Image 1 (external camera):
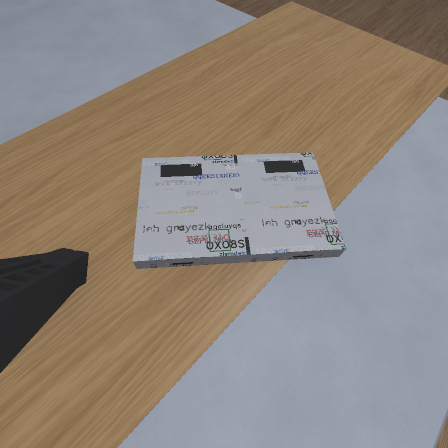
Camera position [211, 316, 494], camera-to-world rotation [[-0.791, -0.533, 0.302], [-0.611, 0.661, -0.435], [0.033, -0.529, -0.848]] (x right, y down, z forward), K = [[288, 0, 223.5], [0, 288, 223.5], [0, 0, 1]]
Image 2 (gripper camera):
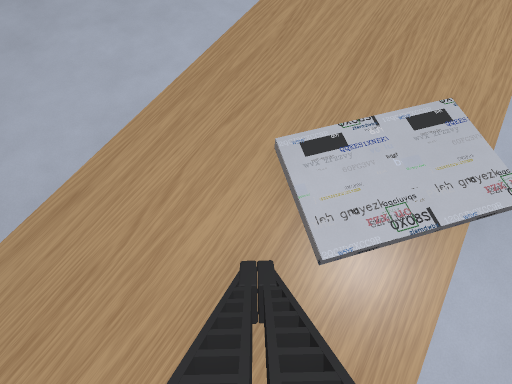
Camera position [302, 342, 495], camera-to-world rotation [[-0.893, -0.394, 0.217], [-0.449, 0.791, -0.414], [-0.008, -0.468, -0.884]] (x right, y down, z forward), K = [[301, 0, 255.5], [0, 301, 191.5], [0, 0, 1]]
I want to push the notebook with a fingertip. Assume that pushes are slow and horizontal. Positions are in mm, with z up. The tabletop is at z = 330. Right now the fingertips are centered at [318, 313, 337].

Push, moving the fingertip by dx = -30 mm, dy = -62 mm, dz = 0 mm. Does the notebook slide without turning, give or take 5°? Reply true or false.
true

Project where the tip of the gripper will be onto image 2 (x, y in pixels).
[351, 203]

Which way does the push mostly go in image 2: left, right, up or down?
right

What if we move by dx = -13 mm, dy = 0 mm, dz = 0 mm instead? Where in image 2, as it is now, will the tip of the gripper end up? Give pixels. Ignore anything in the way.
[280, 289]

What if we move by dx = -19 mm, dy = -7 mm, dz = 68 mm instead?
[320, 237]
